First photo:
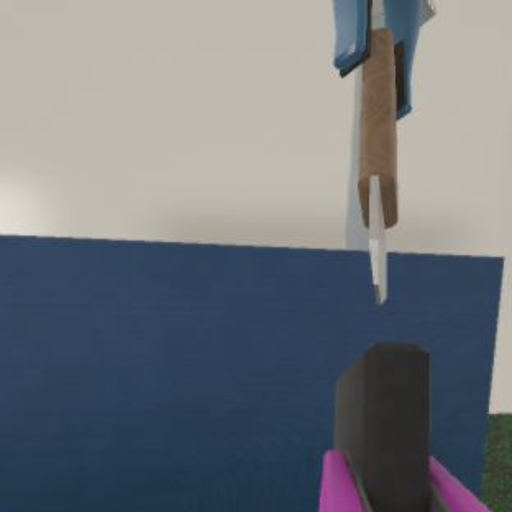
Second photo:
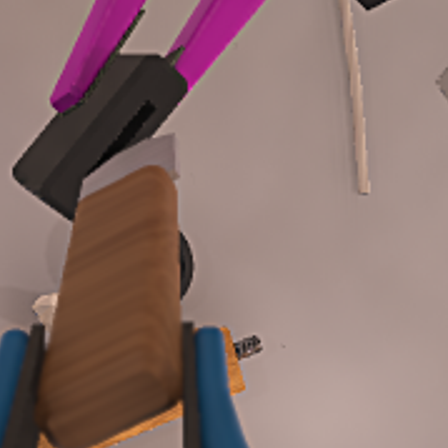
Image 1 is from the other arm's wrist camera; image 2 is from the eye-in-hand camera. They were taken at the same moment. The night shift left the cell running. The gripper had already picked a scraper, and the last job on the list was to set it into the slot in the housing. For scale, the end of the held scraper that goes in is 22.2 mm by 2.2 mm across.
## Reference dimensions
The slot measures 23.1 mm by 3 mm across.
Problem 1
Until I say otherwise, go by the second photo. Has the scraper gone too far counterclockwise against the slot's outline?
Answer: No

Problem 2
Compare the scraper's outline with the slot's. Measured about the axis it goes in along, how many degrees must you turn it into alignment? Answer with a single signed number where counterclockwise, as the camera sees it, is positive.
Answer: +18.9 degrees

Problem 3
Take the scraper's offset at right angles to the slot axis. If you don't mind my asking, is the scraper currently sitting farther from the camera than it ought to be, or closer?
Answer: closer

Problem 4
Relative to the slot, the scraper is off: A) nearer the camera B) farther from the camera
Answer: A

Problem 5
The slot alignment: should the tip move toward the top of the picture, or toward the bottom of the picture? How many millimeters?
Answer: up, 1.1 mm

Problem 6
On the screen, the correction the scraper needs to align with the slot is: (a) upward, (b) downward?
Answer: (a) upward

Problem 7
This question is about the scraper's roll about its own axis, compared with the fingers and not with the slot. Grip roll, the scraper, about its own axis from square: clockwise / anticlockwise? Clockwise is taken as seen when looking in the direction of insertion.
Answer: anticlockwise

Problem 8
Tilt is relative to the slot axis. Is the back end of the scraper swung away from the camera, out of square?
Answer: No

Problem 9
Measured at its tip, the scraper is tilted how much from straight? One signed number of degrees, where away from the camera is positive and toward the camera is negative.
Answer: +12.2°

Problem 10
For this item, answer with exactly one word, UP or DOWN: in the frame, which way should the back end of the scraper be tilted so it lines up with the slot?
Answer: UP

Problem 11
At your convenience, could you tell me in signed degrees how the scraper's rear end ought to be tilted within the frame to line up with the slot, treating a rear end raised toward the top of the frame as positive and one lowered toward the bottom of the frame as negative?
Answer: +17.5°
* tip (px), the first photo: [377, 294]
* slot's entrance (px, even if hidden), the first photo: [371, 362]
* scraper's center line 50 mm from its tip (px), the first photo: [378, 164]
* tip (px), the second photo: [131, 149]
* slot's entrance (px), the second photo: [122, 141]
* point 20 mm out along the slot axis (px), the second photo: [145, 148]
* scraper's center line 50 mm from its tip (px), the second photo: [123, 236]
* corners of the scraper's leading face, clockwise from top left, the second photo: [115, 155], [146, 139], [148, 143], [117, 159]
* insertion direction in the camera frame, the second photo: [-0.35, -0.17, 0.92]
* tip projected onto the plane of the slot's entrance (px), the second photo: [112, 142]
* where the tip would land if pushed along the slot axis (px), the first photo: [376, 364]
